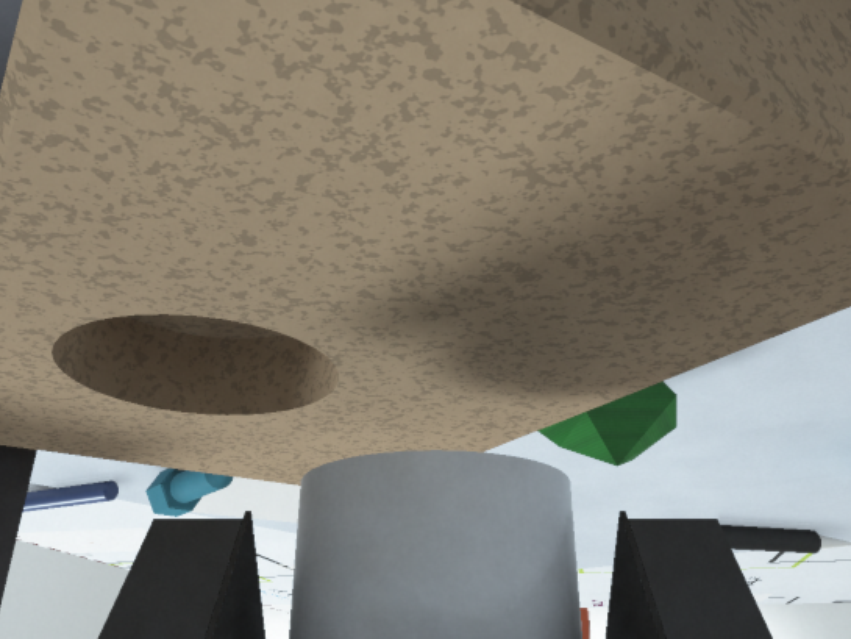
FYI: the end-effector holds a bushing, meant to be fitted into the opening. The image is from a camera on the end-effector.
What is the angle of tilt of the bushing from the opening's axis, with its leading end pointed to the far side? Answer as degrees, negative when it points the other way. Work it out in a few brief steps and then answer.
If it were straight, the bushing would be seen about 77° from end-on
It's seen about 77° from end-on
Its tail end leans 77 - 77 = 0°
=> 0
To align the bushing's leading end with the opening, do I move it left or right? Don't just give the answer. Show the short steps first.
Leading end at (435, 486), opening at (200, 372)
Gap along the axis ≈ 11.8 mm
Pushed straight in, it lands at (435, 379)
Its miss has a component of 234.7 px right
Scale that way ≈ 9.18 px/mm
Offset = 234.7 / 9.18 = 25.6 mm
=> left
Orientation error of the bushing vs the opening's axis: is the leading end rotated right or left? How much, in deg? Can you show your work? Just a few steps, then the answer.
Leading end at (435, 486)
10 mm back along its center line: (435, 589)
If it were straight, that would be at (435, 589)
The difference has a component of 0.0 px left
At about 10.05 px/mm, that's 0.0 / 10.05 = 0.0 mm
Its tail end leans asin(0.0 / 10) = 0° that way
=> 0 deg
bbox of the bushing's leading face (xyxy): [301, 450, 569, 513]
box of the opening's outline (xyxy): [52, 314, 338, 415]
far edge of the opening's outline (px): (213, 414)
